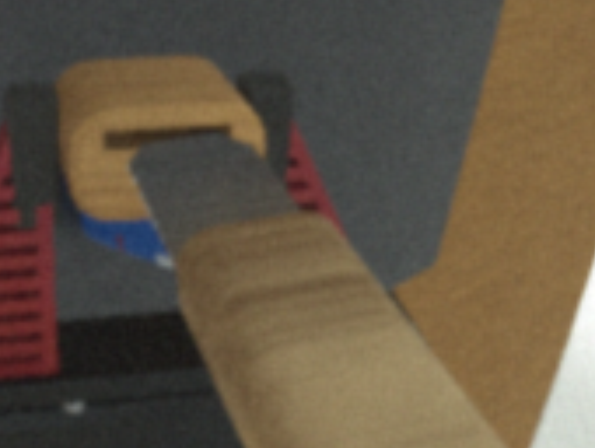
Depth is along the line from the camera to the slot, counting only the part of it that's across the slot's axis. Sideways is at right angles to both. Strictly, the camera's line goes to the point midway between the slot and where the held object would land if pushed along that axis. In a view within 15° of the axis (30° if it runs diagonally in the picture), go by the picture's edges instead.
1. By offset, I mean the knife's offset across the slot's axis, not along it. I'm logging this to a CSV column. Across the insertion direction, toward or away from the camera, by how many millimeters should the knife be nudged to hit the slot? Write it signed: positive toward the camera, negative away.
-2.7
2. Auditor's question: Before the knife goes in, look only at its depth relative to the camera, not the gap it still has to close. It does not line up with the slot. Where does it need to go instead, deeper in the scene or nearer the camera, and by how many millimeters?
Deeper in the scene, 2.7 mm
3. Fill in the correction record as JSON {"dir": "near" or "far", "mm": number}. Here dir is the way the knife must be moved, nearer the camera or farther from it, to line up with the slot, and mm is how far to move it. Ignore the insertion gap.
{"dir": "far", "mm": 2.7}
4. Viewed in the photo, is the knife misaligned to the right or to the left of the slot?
Right
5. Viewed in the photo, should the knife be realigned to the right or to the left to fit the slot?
Left
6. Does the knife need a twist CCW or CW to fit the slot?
It needs a 6° twist CW.
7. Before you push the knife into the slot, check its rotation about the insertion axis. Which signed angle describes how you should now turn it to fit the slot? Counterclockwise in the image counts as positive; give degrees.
-6°
